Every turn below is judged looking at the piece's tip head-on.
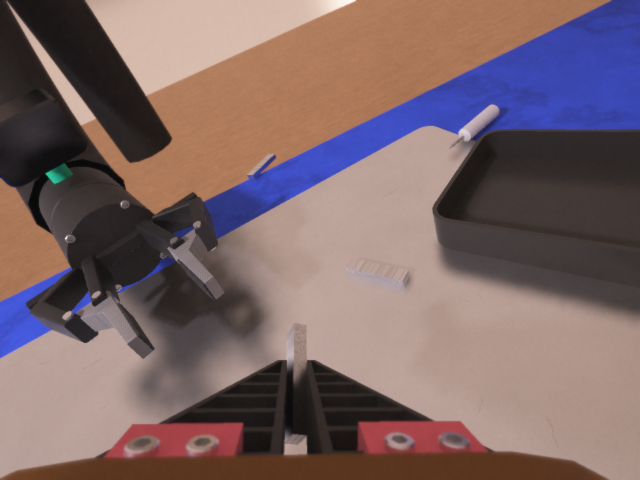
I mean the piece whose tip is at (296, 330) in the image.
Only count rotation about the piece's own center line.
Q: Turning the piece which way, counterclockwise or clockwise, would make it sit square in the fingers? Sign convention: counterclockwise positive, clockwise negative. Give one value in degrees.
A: -18
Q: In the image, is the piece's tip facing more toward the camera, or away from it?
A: Away
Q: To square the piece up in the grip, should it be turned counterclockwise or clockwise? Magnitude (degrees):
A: 18° clockwise
